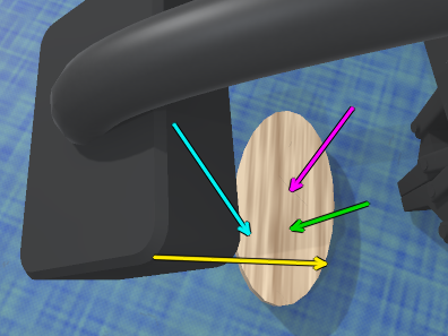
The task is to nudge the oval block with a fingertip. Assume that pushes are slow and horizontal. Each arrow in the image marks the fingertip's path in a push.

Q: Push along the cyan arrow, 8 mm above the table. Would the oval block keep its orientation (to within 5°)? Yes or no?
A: No
